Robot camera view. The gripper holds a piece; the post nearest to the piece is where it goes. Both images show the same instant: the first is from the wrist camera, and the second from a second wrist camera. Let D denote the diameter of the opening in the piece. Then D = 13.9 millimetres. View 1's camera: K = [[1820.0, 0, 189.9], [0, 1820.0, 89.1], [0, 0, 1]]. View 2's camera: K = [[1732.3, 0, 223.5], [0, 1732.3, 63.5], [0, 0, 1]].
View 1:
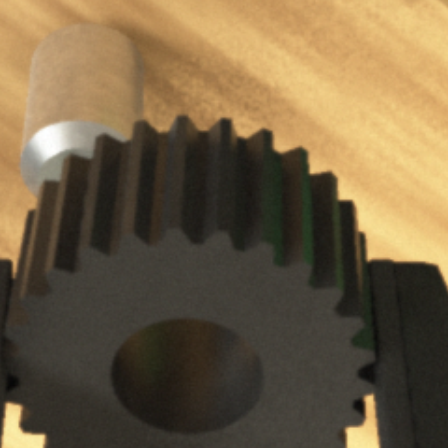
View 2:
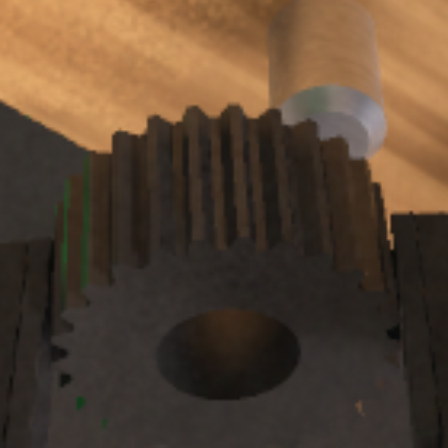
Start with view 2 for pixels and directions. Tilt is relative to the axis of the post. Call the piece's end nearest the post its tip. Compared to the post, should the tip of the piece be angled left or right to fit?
Right.

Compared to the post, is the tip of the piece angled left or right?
Left.

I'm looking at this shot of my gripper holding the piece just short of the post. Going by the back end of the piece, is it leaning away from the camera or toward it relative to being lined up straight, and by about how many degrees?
Away from the camera, 4.6°

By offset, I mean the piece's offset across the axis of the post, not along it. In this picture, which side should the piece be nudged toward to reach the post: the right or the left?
It should be nudged toward the right.
